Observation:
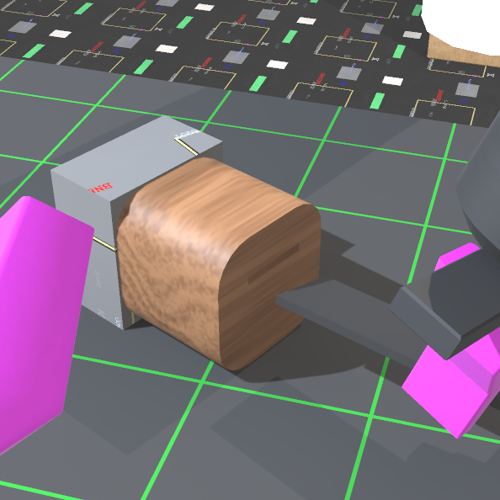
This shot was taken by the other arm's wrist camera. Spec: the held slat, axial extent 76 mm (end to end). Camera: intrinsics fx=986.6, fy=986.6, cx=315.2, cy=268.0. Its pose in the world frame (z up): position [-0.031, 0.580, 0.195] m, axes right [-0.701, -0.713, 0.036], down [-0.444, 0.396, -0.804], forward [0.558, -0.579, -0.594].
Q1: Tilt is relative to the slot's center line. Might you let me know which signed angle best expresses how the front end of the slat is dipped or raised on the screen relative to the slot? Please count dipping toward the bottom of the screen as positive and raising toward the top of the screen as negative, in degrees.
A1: +2°

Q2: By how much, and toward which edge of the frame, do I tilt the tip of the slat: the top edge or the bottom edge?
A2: 2° toward the top edge

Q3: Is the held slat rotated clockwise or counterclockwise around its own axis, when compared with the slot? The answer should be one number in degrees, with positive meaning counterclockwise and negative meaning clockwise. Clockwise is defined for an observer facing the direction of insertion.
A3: -14

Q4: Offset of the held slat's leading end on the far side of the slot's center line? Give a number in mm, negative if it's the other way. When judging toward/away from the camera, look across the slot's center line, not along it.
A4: 4.0

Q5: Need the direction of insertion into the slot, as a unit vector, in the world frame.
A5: [0.99, 0.12, 0.00]

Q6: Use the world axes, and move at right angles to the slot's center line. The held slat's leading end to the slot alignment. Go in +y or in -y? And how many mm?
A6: +y, 0.8 mm

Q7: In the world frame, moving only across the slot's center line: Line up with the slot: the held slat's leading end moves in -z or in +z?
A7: +z

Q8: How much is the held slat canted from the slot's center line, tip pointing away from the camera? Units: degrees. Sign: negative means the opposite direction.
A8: 3

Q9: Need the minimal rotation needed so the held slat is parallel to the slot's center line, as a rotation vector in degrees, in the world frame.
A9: [0, -4, 0]
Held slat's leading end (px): (300, 289)
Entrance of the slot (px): (274, 263)
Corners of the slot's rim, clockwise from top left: (248, 277), (299, 242), (299, 250), (248, 285)
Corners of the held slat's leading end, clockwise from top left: (276, 295), (324, 275), (323, 283), (275, 303)
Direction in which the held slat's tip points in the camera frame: [-0.78, -0.34, 0.53]
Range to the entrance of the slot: 27.7 cm

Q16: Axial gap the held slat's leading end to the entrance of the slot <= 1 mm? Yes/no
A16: No
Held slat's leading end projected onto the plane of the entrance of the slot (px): (276, 276)
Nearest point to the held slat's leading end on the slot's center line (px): (299, 276)
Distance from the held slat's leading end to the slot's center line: 5.0 mm
